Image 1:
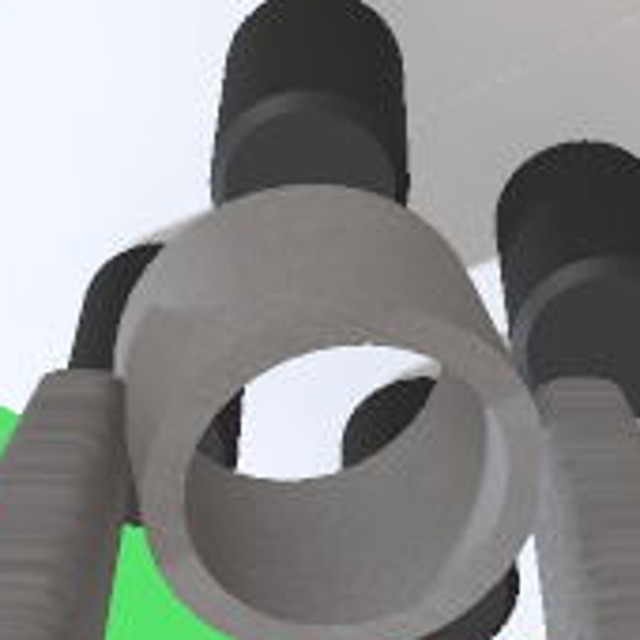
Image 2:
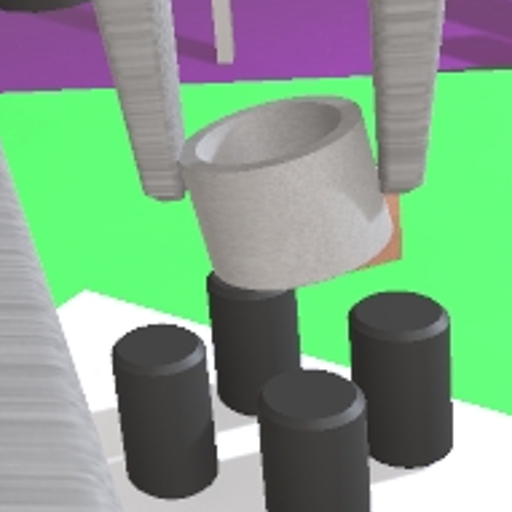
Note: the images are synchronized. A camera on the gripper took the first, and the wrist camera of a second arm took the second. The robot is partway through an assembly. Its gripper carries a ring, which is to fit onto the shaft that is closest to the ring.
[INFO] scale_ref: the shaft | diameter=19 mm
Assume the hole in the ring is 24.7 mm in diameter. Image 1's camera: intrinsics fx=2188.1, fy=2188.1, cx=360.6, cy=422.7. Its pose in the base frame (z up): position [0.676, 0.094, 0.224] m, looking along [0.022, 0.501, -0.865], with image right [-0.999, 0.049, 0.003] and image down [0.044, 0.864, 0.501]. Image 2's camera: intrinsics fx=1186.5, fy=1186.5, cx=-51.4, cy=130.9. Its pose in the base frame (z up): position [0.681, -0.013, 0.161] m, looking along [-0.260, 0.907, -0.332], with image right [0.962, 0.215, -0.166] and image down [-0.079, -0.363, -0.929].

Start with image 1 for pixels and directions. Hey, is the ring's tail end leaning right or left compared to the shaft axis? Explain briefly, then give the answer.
Leading end at (300, 353)
20 mm back along its center line: (343, 478)
If it were straight, that would be at (294, 479)
The difference has a component of 48.3 px right
At about 13.25 px/mm, that's 48.3 / 13.25 = 3.6 mm
Its tail end leans asin(3.6 / 20) = 10° that way, so its leading end points left
=> right
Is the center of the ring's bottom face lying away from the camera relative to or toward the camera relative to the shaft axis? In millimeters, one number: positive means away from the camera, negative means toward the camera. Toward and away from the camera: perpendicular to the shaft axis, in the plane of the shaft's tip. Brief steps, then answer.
Image 1: leading end at (300, 353), shaft at (309, 190)
Image 2: leading end at (300, 245), shaft at (309, 392)
Let g be the gap along the axis, d the offset away from image 1's camera, and s the offset to the right in image 1
s ≈ -0.2 mm
In image 1 it looks 13.5 mm out along the axis: 0.41 g + 0.91 d = 13.5
In image 2 it looks 24.9 mm out along the axis: 0.84 g + 0.55 d + 0.05 s = 24.9
Solving: g = 28.3 mm, d = 2.1 mm
=> 2.1
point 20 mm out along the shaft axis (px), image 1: (305, 285)
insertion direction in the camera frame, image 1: [0.00, -0.50, 0.87]
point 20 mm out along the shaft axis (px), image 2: (301, 294)
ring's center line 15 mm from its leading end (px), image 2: (277, 168)
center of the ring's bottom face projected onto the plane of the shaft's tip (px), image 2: (310, 386)
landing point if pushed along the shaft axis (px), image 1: (306, 210)
